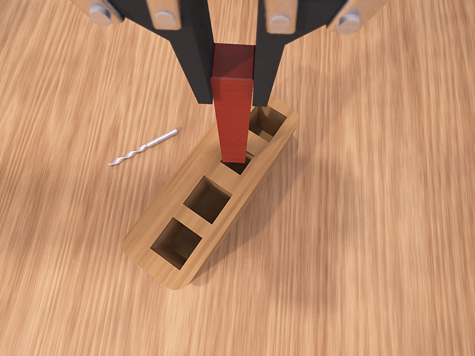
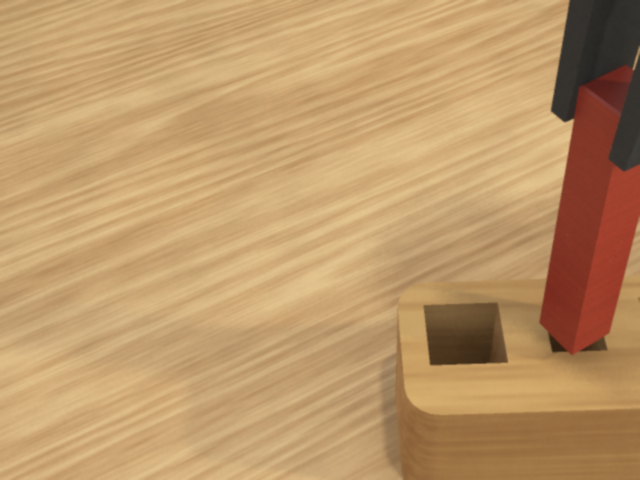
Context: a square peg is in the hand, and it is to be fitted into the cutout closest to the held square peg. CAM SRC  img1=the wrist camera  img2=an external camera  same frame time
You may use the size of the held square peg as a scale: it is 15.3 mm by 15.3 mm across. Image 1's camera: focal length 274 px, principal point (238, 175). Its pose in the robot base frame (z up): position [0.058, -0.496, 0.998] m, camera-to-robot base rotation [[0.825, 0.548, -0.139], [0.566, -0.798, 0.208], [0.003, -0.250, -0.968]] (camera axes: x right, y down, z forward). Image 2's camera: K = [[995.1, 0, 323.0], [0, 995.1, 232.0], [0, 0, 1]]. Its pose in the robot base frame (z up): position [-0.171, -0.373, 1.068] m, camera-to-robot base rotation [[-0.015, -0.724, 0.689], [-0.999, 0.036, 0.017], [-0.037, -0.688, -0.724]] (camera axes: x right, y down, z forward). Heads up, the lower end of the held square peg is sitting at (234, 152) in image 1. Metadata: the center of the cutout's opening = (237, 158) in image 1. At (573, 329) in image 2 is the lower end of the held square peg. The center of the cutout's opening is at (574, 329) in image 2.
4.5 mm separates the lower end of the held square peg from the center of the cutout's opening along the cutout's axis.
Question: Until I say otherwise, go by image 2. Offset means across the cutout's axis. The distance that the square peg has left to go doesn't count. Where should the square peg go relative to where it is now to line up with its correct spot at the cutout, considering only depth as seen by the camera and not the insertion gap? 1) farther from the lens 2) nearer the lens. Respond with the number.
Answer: 1

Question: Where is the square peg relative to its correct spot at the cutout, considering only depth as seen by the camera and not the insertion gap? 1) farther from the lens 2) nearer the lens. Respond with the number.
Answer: 2

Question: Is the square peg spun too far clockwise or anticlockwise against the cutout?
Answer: anticlockwise

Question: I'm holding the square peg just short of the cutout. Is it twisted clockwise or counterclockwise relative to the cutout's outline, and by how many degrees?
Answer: Counterclockwise, 31 degrees.

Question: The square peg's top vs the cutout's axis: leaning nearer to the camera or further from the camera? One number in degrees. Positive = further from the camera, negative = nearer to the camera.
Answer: 0

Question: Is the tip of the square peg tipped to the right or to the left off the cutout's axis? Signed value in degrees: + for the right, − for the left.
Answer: 1
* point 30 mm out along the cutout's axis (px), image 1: (237, 143)
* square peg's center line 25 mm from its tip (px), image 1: (234, 138)
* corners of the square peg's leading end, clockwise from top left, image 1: (225, 142), (245, 143), (244, 162), (223, 161)
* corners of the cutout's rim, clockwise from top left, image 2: (542, 309), (596, 307), (607, 350), (552, 352)
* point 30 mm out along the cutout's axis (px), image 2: (589, 266)
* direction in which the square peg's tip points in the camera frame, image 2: [0.05, 0.69, 0.73]
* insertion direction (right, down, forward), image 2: [0.04, 0.69, 0.72]
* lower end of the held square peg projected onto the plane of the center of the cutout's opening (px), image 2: (571, 337)
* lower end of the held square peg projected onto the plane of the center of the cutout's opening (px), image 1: (234, 154)
